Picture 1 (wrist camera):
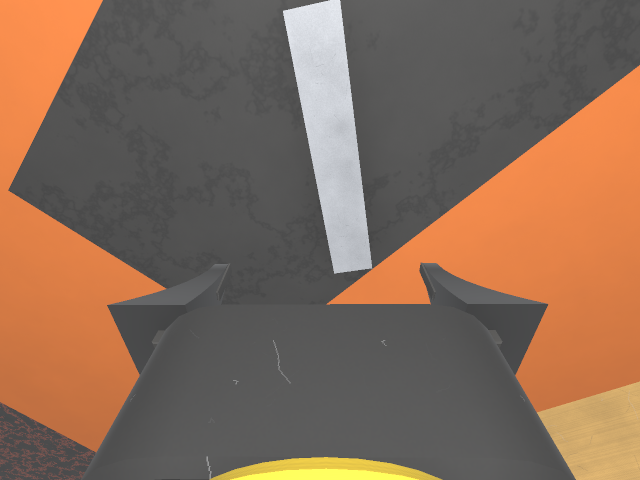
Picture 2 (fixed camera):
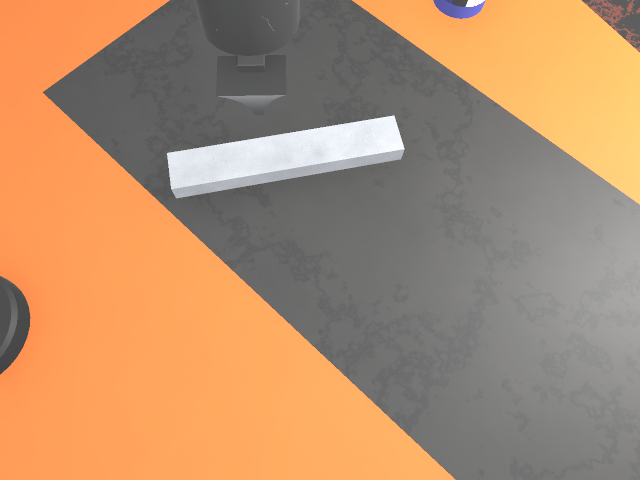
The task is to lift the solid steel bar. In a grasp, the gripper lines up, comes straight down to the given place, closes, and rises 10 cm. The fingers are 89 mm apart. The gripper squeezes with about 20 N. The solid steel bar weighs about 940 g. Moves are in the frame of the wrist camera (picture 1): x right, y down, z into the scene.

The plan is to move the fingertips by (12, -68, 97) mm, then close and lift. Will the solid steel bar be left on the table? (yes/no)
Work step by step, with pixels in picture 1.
Open fingertips: (281, 169) and (395, 167)
Their height above the table: 11 mm
Way in: clear.
The fingers overlap it by 6 mm from their tips.
Width at the pads: 35 mm
Once gripped, the pads press on it about 10° from head-on.
Weight: about 940 g
Center of mass: (336, 161), 5 mm horizontally from the middle of where it's gripped
The pads can hold that.
Answer: no
